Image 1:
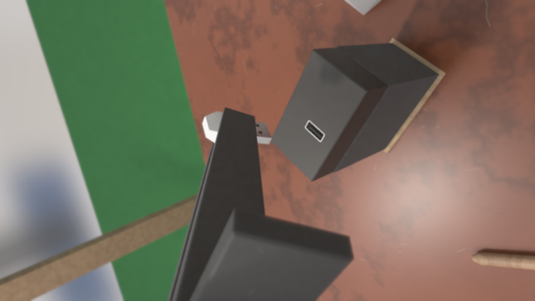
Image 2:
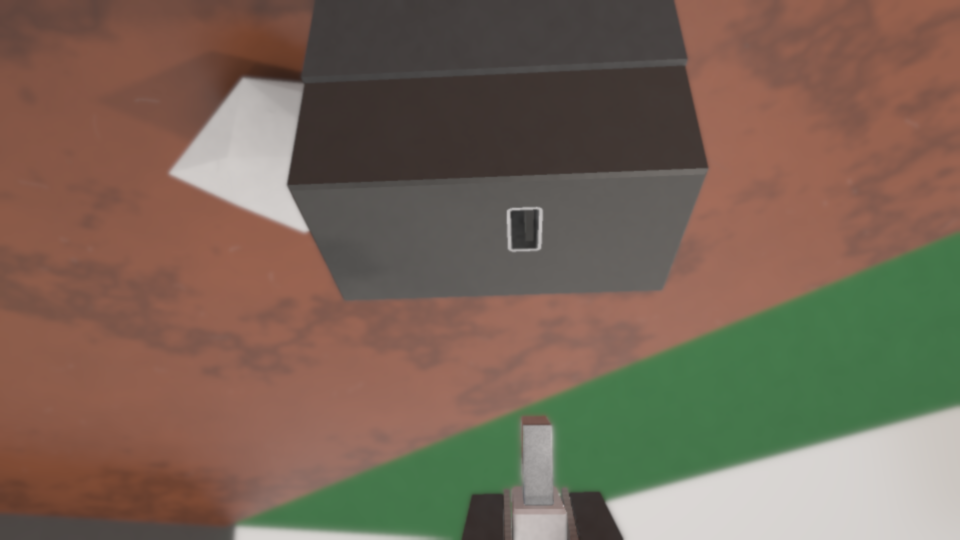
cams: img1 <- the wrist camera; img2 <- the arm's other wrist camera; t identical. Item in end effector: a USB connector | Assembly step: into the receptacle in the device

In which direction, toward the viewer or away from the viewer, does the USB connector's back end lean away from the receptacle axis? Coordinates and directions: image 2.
away
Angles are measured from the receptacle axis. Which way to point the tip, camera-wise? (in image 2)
Away from the camera.
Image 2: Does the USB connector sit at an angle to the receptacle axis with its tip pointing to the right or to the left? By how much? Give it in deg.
right, 1.9°
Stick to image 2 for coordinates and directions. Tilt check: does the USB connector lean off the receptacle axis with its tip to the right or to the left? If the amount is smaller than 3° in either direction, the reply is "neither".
neither
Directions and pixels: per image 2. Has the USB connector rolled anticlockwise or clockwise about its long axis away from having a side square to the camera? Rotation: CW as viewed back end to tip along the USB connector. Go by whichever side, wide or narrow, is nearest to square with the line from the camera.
clockwise
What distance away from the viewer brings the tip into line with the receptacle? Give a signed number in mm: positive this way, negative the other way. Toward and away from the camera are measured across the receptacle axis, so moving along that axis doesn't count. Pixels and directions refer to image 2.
-8.1
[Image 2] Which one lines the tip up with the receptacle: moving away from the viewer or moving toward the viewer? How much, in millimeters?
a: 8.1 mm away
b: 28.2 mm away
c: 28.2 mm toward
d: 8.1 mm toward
d
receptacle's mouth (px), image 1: (314, 131)
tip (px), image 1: (267, 133)
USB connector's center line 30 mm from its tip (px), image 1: (212, 127)
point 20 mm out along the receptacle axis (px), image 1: (291, 138)
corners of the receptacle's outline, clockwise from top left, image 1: (309, 121), (324, 134), (320, 141), (305, 127)
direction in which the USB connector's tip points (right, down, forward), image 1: [0.88, 0.07, 0.46]
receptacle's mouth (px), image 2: (524, 230)
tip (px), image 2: (535, 419)
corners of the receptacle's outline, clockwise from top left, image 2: (509, 209), (539, 208), (538, 248), (511, 249)
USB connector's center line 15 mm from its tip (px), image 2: (537, 516)
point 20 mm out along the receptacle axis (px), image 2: (529, 336)
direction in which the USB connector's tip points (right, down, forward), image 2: [-0.01, -0.99, 0.11]
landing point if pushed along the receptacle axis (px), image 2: (527, 254)
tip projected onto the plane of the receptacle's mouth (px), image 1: (304, 122)
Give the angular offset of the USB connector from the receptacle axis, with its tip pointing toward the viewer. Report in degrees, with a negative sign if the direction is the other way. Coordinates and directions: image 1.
14.6
